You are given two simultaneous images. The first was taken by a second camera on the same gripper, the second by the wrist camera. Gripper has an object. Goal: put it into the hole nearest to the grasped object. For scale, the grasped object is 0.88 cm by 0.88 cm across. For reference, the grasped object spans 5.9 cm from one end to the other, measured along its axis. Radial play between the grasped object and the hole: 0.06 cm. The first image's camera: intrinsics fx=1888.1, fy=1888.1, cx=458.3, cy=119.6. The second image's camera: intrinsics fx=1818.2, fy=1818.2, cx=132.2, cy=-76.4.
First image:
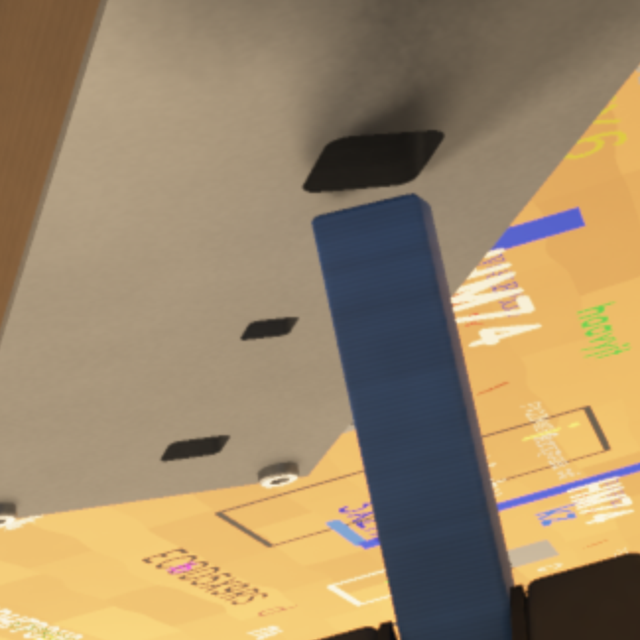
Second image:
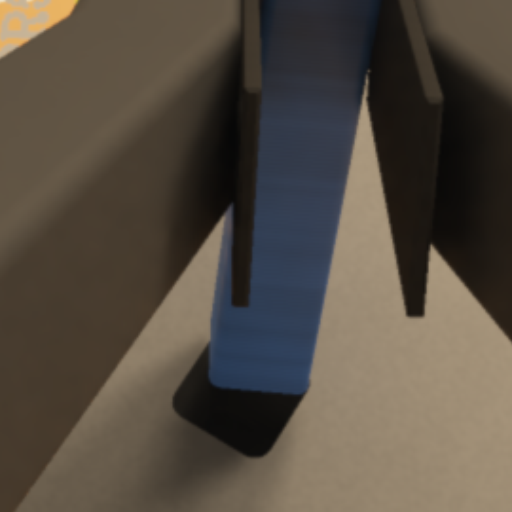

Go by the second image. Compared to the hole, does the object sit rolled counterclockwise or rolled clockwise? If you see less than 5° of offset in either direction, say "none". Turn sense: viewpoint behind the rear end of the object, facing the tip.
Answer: counterclockwise

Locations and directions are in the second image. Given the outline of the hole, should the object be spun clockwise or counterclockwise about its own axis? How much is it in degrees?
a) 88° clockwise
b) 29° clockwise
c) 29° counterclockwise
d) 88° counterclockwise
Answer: b

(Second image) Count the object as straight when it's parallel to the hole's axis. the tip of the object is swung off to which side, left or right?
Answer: left

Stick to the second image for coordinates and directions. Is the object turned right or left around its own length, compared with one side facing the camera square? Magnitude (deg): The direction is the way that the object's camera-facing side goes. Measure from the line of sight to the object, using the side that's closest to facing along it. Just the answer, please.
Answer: right, 7°

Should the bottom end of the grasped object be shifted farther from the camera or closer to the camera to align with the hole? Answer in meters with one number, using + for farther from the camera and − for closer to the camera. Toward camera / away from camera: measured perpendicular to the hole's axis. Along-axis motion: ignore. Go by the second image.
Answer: -0.002

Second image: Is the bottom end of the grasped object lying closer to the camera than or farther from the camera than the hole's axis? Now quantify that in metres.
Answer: farther, 0.002 m

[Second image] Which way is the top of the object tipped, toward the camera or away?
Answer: away

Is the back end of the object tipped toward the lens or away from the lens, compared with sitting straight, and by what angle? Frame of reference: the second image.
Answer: Away from the lens, 15°

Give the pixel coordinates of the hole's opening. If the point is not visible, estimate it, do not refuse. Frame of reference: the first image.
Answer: (372, 162)

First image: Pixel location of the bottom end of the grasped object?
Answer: (371, 209)

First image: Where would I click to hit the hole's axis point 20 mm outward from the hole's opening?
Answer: (430, 398)

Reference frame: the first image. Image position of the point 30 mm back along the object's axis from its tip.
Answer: (452, 583)

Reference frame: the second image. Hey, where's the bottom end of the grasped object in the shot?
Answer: (258, 354)

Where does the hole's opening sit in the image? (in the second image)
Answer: (241, 391)

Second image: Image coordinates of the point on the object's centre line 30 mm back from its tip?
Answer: (298, 105)

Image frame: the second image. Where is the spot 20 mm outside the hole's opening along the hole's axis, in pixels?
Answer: (252, 285)

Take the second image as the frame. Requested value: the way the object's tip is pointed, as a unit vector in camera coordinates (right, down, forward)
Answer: [-0.07, 0.80, 0.59]

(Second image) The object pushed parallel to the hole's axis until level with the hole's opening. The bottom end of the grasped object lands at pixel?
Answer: (256, 368)

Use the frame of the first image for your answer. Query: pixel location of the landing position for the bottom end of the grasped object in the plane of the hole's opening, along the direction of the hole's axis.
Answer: (363, 177)

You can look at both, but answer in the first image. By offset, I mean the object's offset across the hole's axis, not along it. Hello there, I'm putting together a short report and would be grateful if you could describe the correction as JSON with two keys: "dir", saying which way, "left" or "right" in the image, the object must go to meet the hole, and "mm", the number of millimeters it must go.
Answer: {"dir": "right", "mm": 1}

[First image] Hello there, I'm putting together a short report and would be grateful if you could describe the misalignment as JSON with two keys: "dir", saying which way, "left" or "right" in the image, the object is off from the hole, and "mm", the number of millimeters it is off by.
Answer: {"dir": "left", "mm": 1}
